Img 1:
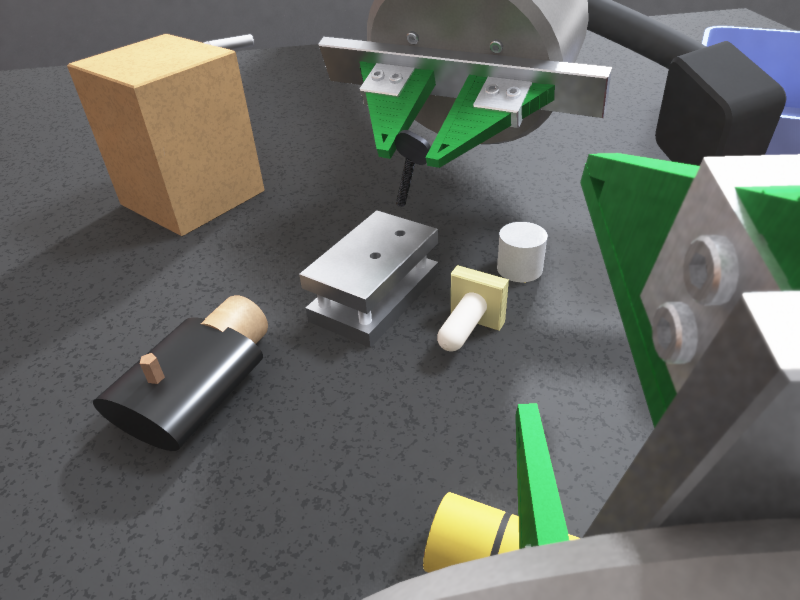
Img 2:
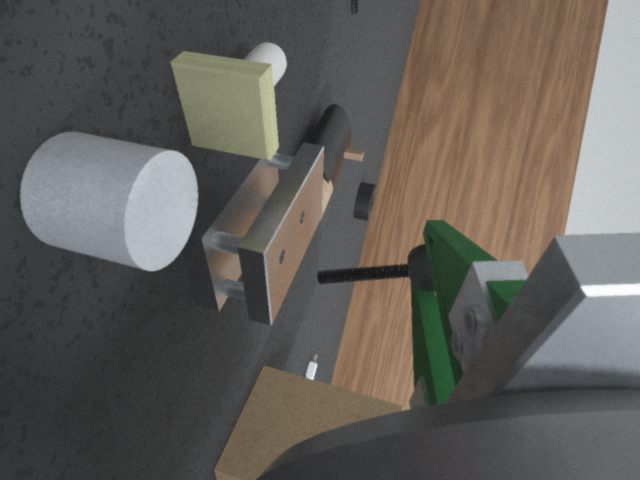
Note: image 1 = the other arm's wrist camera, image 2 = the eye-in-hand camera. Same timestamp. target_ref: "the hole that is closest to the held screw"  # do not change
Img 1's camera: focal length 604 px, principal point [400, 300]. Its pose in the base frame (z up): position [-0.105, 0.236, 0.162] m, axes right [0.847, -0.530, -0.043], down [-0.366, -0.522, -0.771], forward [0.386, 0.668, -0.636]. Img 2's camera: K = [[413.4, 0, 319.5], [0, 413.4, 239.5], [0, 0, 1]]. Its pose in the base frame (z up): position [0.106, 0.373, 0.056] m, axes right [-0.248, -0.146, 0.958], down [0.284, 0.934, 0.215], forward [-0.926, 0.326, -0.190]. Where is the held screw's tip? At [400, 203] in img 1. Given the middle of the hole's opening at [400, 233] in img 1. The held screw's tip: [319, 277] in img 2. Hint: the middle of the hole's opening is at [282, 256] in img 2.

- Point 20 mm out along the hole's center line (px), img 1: [397, 190]
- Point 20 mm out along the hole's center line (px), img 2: [350, 273]
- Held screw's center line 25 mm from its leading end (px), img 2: [411, 270]
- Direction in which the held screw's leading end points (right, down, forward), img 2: [-0.95, 0.10, 0.31]
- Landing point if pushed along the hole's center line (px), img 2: [278, 267]
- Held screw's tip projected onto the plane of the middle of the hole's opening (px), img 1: [401, 228]
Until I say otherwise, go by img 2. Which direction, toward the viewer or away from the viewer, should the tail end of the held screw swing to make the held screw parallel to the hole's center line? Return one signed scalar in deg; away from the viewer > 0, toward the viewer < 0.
9
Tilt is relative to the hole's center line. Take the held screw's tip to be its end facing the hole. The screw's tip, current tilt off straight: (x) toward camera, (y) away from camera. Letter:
y
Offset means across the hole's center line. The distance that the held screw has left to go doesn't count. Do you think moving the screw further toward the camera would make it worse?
Yes
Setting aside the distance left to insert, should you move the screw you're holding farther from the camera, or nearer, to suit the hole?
Farther
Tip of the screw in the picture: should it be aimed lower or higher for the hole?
higher
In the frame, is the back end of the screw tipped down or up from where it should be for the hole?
up
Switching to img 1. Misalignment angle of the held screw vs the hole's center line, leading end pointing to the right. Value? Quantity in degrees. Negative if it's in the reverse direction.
-11
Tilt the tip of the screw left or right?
Right
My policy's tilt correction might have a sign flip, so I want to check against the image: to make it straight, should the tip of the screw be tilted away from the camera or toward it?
The tip should be tilted toward the camera.
